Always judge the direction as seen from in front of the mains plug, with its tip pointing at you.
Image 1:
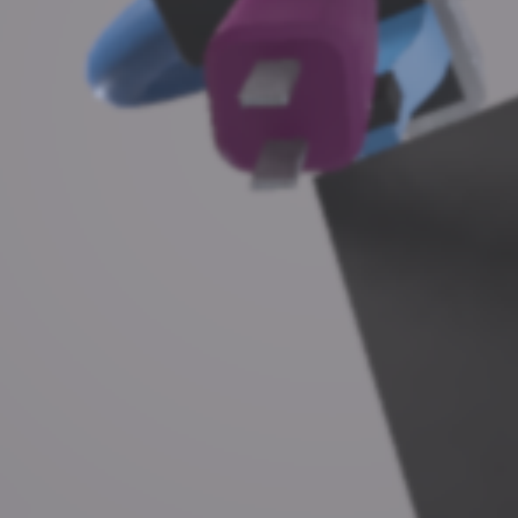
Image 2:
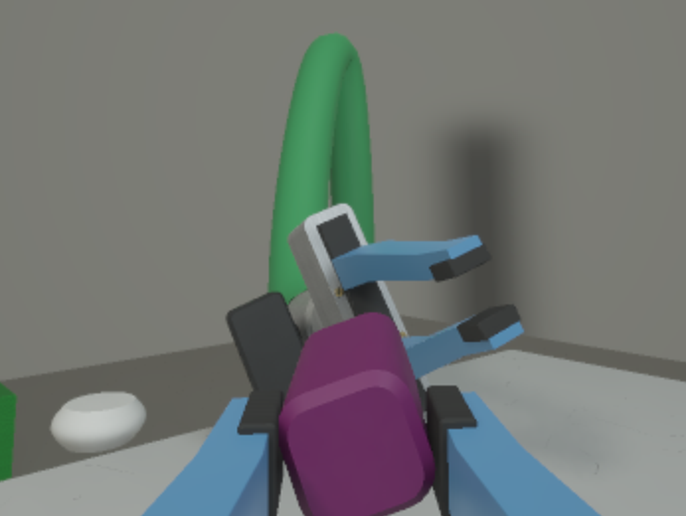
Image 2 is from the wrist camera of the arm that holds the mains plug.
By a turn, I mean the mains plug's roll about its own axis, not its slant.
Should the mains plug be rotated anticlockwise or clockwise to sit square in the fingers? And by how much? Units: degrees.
19° anticlockwise
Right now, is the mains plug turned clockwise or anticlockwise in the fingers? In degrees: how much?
19° clockwise
